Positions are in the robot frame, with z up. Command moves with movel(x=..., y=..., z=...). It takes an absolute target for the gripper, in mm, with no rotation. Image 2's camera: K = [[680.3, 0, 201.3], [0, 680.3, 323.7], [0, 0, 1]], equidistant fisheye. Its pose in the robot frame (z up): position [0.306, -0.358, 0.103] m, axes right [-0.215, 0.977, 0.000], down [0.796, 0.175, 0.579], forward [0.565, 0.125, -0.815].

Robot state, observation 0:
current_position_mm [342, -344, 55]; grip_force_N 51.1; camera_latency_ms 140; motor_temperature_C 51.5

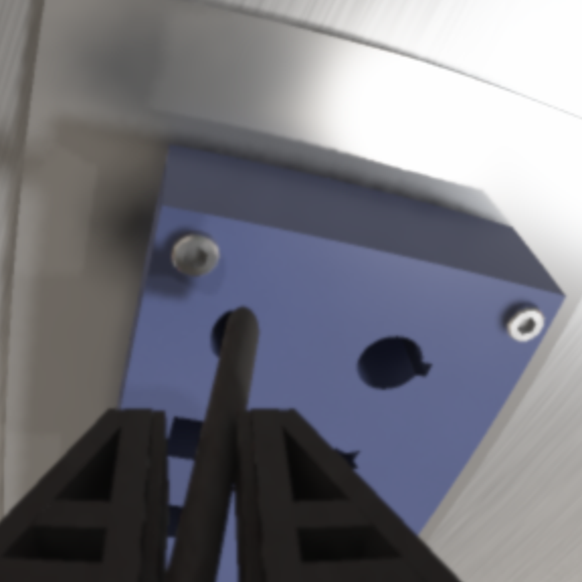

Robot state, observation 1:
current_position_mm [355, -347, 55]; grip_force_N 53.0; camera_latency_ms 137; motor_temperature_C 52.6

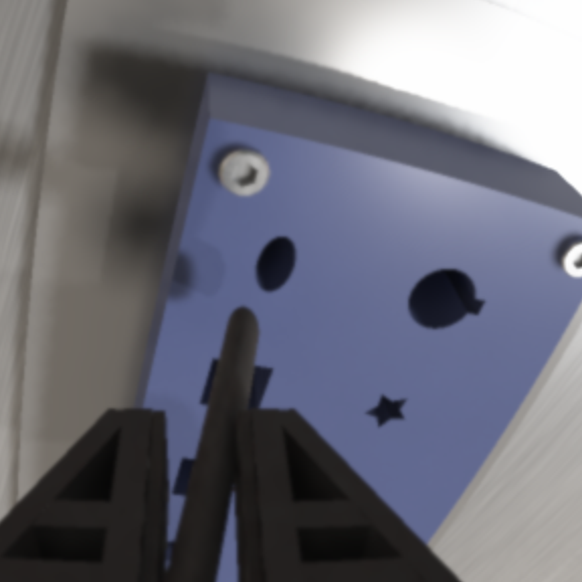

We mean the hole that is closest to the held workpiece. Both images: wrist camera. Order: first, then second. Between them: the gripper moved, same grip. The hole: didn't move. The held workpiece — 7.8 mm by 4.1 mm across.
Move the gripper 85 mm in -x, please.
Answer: movel(x=270, y=-347, z=55)

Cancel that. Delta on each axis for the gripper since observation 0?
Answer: [13, -3, 0]

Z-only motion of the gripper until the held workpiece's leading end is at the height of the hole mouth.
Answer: movel(x=355, y=-347, z=46)
